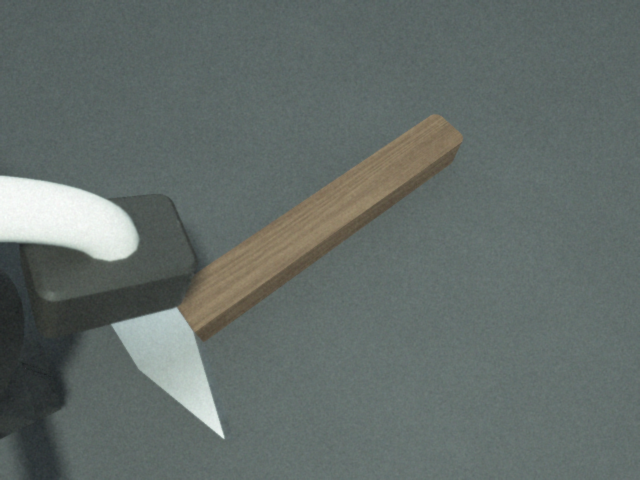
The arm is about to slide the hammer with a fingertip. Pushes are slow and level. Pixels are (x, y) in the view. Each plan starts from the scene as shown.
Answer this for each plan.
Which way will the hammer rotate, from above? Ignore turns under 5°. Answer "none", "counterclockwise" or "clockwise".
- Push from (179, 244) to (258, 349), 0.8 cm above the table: clockwise
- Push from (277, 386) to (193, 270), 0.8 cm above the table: counterclockwise
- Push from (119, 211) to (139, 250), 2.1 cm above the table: none
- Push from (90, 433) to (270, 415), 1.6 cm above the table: counterclockwise
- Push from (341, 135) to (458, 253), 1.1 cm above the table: clockwise
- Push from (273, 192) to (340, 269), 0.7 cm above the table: clockwise
